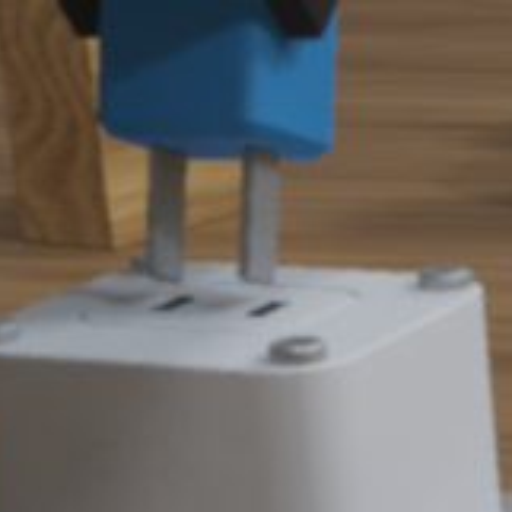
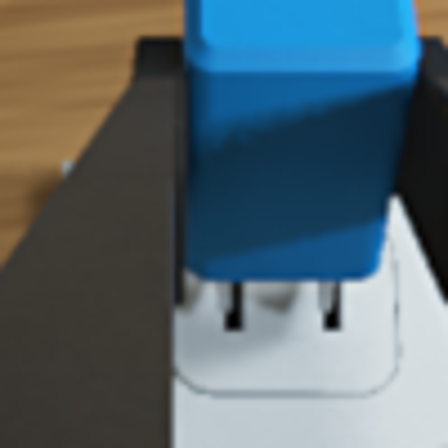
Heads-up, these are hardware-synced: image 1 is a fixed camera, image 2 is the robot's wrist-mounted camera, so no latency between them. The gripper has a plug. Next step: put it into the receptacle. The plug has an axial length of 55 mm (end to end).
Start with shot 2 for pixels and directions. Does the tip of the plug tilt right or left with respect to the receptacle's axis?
Right
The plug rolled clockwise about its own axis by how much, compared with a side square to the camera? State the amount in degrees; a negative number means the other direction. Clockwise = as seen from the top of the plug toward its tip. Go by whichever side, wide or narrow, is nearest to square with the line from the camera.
-6
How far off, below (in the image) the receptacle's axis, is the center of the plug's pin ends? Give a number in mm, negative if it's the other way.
-0.6
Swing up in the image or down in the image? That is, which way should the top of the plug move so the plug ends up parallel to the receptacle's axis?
Down
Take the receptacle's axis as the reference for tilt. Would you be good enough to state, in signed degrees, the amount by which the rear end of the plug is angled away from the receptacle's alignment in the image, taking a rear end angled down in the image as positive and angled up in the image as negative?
-20°
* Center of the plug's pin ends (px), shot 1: (209, 282)
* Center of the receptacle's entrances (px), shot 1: (220, 306)
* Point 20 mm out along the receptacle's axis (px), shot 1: (200, 138)
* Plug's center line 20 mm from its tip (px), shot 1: (216, 113)
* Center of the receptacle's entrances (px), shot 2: (282, 302)
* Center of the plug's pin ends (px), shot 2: (273, 292)
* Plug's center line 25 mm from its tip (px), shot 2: (283, 170)
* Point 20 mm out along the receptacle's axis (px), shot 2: (298, 262)
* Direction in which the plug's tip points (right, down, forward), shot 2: [0.00, 0.68, 0.74]
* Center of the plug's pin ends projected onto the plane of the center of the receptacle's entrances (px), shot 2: (271, 297)
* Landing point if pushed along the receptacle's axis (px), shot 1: (212, 304)
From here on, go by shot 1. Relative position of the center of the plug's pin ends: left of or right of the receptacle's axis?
Left
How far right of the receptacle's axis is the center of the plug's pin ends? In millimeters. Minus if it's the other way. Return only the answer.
-0.9
